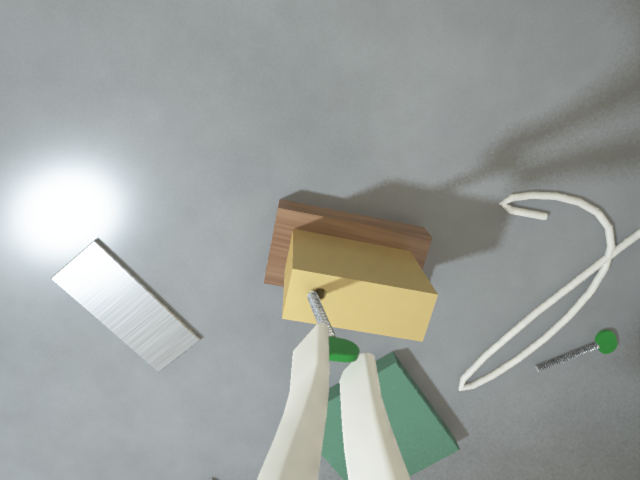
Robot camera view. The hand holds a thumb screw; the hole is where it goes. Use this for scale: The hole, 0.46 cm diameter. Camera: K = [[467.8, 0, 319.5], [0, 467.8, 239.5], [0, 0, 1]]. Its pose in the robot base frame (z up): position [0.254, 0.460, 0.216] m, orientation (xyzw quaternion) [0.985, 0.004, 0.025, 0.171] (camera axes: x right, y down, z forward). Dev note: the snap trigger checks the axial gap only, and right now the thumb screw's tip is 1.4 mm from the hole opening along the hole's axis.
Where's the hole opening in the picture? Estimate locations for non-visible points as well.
(319, 294)
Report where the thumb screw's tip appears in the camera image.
(312, 295)
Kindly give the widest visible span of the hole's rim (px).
12
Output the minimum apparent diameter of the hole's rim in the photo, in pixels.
11
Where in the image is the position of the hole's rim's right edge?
(326, 293)
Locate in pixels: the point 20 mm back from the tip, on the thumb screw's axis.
(321, 319)
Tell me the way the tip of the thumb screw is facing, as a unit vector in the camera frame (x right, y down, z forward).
[-0.17, -0.27, 0.95]
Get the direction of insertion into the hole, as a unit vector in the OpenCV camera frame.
[-0.05, -0.34, 0.94]
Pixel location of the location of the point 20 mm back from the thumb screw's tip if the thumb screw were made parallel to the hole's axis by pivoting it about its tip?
(314, 323)
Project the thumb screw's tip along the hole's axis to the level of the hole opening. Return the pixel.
(312, 294)
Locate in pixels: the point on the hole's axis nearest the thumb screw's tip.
(320, 296)
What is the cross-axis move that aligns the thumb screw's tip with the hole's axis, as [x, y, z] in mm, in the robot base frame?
[2.9, -0.2, 0.0]
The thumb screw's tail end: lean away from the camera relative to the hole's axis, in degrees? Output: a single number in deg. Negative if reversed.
-3.4
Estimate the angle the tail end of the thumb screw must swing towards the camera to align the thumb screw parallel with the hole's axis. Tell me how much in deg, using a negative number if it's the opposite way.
-3.4
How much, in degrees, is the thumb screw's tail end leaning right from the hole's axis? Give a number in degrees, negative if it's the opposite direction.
7.5
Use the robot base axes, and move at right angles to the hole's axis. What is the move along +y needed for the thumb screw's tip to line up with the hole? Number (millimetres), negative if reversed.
-0.2
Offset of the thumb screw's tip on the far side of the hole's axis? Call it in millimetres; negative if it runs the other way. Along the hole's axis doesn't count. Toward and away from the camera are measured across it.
-0.4
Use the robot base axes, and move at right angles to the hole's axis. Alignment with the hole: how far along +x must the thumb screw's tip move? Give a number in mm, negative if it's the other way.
2.9
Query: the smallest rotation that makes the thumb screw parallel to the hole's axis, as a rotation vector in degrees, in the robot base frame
[4, -7, 0]
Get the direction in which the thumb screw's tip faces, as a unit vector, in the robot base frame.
[-0.12, -0.07, -0.99]
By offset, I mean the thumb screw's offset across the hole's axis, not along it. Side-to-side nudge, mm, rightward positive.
2.9 mm
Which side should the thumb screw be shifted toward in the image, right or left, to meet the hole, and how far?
Right, 2.9 mm
